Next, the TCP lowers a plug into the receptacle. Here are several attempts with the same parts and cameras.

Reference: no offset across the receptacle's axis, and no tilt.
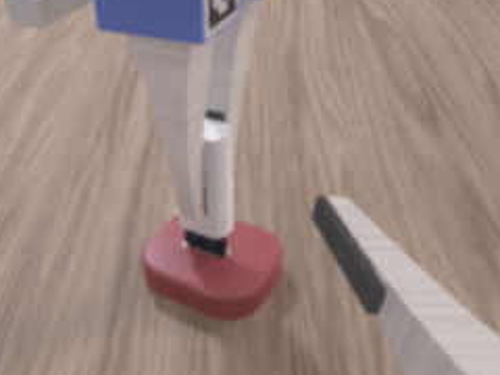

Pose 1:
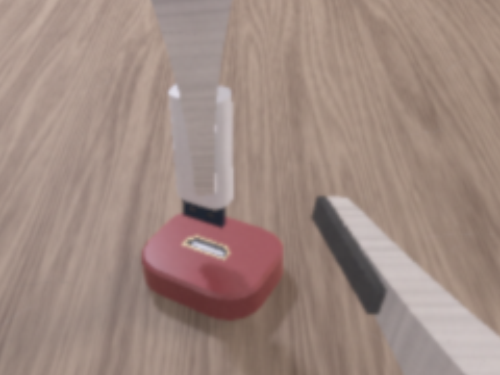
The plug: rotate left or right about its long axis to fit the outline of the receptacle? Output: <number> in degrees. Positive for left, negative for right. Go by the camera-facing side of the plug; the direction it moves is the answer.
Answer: 0
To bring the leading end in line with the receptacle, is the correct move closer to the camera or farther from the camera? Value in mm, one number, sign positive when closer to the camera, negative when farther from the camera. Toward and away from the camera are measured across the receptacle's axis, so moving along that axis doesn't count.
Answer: +0.2
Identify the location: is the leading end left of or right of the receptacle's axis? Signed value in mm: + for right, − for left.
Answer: 0.0
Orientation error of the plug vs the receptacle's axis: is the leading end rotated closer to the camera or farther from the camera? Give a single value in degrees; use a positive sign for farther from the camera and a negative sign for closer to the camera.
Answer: 0
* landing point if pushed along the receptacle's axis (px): (207, 246)
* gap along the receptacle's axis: 11.6 mm

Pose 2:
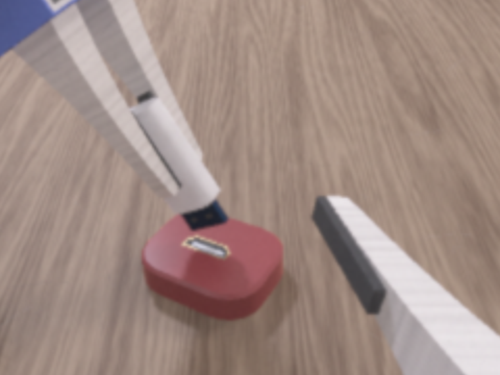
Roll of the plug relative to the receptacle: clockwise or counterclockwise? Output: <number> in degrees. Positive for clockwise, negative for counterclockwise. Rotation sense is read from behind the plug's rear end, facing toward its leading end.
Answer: -6
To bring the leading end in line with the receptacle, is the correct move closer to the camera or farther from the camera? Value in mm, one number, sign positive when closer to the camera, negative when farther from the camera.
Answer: +2.5
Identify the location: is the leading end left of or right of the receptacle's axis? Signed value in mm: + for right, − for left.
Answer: +1.7
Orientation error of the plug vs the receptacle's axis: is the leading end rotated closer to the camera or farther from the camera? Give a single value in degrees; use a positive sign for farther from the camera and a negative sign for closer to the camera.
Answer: -13
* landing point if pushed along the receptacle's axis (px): (212, 241)
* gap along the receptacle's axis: 7.4 mm

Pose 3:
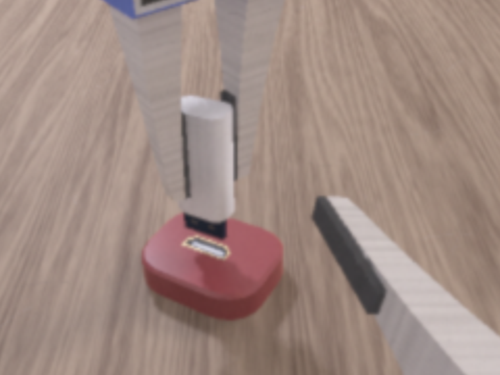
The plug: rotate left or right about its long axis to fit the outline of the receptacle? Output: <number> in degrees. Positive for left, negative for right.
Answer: 0
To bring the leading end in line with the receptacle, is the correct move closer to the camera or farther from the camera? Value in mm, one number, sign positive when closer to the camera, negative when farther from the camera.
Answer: -0.1
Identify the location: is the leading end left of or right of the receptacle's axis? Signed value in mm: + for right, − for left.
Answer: +0.2
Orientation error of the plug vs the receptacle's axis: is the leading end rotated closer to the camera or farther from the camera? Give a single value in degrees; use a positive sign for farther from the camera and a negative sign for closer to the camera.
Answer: 0
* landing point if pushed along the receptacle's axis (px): (207, 246)
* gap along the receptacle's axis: 6.8 mm

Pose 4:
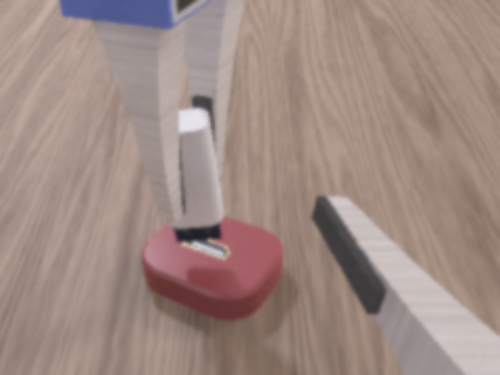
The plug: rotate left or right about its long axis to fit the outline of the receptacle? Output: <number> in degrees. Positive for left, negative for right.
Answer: +30
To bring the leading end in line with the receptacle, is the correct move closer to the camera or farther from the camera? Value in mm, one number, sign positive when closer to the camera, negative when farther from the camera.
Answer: -3.9
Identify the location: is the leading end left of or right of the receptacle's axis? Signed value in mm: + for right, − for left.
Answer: -2.4
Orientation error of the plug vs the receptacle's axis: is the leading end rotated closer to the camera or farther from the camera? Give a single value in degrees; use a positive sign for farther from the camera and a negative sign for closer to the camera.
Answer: +5
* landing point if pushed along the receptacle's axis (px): (200, 254)
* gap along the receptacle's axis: 7.7 mm

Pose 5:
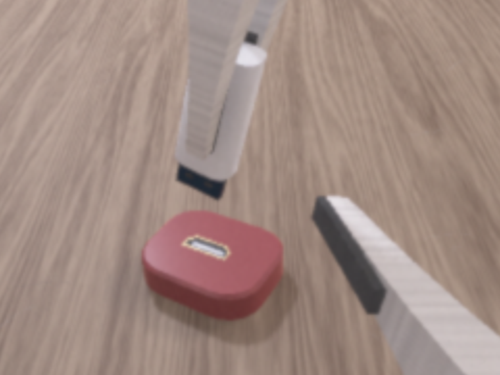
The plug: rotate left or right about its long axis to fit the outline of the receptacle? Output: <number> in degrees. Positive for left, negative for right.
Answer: +1
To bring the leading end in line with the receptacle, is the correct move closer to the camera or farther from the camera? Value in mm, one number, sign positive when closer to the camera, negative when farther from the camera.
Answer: -8.9
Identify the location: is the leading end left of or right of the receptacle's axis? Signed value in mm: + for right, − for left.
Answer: -1.1
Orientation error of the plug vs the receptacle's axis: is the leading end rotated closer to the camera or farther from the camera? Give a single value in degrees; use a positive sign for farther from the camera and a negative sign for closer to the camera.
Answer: +6
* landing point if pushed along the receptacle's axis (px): (204, 265)
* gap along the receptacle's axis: 30.6 mm

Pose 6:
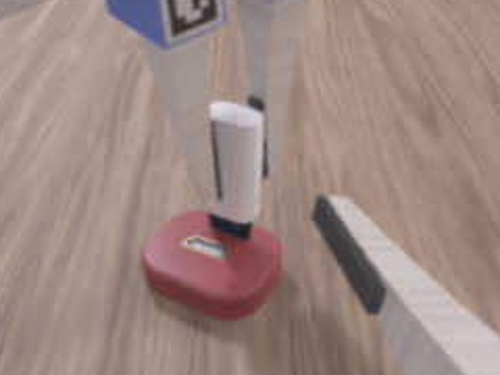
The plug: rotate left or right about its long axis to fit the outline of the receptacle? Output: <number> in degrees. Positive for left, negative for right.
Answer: 0
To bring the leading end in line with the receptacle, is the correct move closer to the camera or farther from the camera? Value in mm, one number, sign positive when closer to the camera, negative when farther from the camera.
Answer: +7.0
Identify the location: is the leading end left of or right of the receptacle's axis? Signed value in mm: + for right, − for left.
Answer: +7.8
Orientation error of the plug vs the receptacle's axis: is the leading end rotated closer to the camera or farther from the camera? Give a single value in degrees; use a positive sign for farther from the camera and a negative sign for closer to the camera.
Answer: +1
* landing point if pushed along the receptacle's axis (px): (231, 232)
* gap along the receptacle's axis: 0.7 mm
